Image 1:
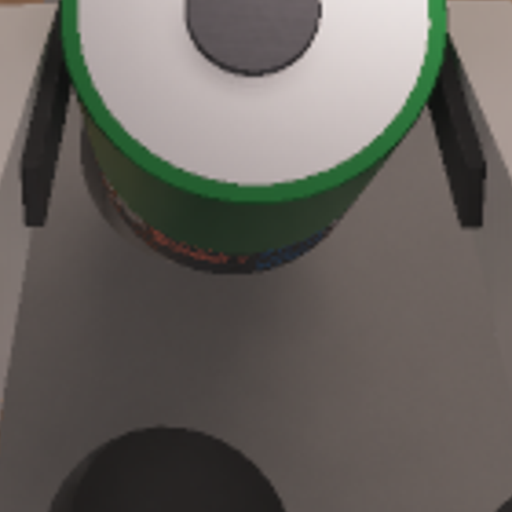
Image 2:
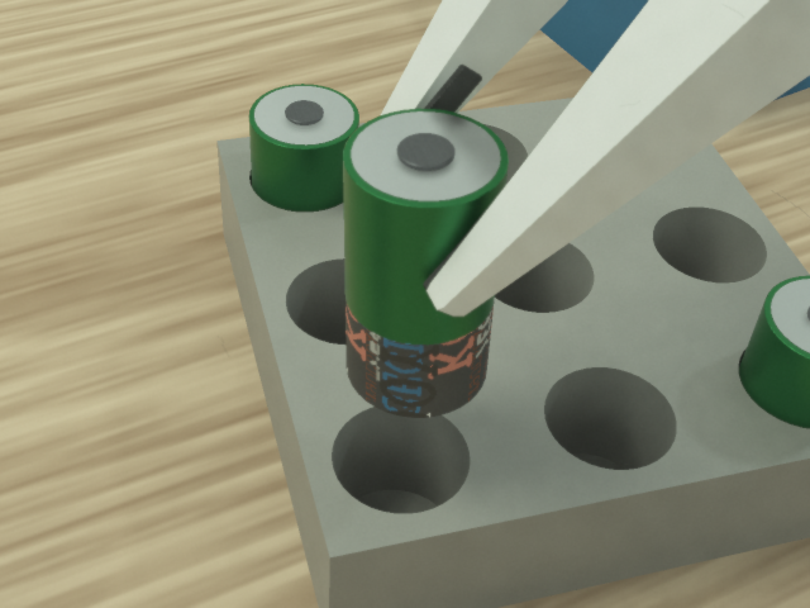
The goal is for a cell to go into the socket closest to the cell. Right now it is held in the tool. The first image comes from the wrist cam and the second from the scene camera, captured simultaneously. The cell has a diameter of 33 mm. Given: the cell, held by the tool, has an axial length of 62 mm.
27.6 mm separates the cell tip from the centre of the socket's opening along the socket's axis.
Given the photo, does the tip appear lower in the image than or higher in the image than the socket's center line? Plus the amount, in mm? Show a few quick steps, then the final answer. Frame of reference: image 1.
Tip at (230, 141), socket at (199, 145)
Gap along the axis ≈ 27.6 mm
Pushed straight in, it lands at (230, 172)
Its miss has a component of 27.9 px down in the image
Scale that way ≈ 6.99 px/mm
Offset = 27.9 / 6.99 = 4.0 mm
=> 4.0 mm lower
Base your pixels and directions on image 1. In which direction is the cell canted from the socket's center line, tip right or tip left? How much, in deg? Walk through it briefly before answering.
Tip at (230, 141)
50 mm back along its center line: (246, 43)
If it were straight, that would be at (230, 55)
The difference has a component of 16.9 px right
At about 10.92 px/mm, that's 16.9 / 10.92 = 1.5 mm
Its top leans asin(1.5 / 50) = 2° that way, so its tip points left
=> 2° left
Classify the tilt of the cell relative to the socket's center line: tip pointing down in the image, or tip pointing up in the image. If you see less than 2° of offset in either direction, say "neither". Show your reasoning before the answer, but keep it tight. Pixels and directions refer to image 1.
Tip at (230, 141)
50 mm back along its center line: (246, 43)
If it were straight, that would be at (230, 55)
The difference has a component of 11.9 px up in the image
At about 10.6 px/mm, that's 11.9 / 10.6 = 1.1 mm
Its top leans asin(1.1 / 50) = 1° that way, so its tip points down in the image
=> neither
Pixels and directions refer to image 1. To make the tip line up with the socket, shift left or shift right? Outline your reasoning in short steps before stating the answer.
Tip at (230, 141), socket at (199, 145)
Gap along the axis ≈ 27.6 mm
Pushed straight in, it lands at (230, 172)
Its miss has a component of 29.5 px right
Scale that way ≈ 7.07 px/mm
Offset = 29.5 / 7.07 = 4.2 mm
=> Left
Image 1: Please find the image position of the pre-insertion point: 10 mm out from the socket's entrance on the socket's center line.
(198, 133)
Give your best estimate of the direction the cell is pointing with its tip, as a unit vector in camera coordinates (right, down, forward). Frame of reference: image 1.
[0.07, 0.25, 0.97]
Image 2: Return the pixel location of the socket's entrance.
(401, 456)
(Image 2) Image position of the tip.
(416, 365)
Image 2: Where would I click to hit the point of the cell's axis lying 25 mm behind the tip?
(420, 287)
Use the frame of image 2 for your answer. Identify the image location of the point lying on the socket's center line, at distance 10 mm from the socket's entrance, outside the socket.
(403, 430)
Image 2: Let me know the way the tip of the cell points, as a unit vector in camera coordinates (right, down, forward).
[-0.02, 0.72, 0.69]
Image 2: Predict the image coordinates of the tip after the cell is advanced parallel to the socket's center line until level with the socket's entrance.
(409, 439)
